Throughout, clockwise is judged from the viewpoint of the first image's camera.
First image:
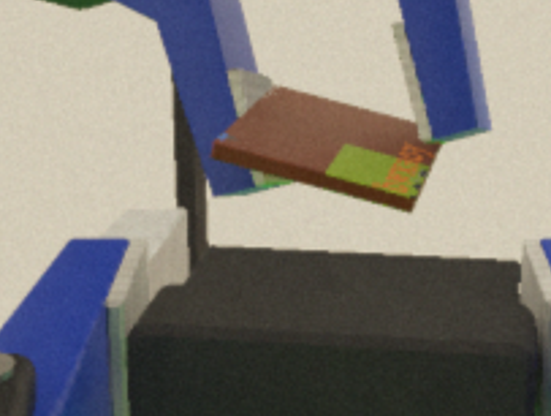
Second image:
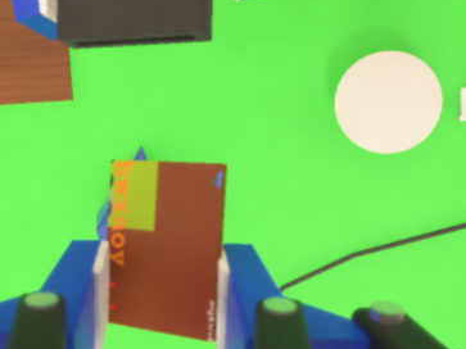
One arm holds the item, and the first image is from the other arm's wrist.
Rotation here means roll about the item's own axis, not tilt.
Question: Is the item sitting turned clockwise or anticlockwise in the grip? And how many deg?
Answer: 30° clockwise
